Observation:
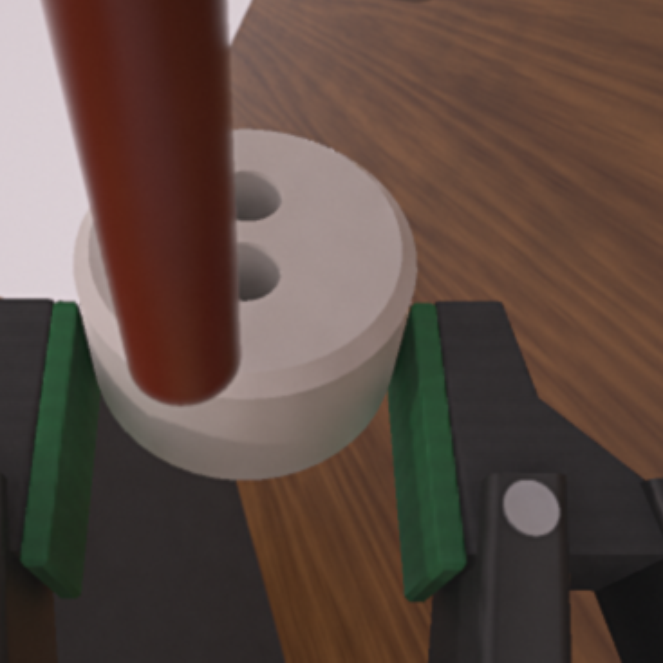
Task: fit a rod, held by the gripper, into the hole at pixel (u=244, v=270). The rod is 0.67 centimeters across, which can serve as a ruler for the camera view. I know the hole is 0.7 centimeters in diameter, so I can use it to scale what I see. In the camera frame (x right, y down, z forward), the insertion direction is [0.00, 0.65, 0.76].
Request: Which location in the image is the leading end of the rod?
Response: [184, 354]
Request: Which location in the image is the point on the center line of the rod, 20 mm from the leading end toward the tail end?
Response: [150, 104]
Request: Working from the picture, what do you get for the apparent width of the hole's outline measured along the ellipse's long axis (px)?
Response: 74 px
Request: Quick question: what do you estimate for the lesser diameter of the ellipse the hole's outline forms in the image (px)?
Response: 59 px
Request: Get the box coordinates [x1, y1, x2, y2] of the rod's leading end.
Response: [127, 307, 240, 405]
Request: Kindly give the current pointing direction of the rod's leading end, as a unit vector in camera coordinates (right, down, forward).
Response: [0.02, 0.63, 0.78]
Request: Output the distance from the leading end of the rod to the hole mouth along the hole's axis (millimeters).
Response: 20 mm
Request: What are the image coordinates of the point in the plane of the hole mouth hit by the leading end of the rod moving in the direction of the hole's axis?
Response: [195, 497]
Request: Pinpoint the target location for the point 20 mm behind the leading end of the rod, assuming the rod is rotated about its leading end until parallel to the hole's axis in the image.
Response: [163, 97]
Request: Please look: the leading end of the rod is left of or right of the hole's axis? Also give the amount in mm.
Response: Left, 4 mm
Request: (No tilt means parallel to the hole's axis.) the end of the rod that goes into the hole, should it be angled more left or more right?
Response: left
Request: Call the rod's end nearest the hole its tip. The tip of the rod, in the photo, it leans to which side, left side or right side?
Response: right
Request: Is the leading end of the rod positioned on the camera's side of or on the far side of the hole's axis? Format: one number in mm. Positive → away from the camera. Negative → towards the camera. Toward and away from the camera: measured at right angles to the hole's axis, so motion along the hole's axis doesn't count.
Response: -22
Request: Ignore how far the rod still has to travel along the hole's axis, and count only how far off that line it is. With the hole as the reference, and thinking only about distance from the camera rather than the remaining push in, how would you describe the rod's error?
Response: Closer to the camera than the target
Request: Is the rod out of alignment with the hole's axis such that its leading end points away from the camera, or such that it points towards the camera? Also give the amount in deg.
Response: Away, 1 degree
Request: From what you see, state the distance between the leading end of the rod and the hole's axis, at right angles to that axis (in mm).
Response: 22 mm
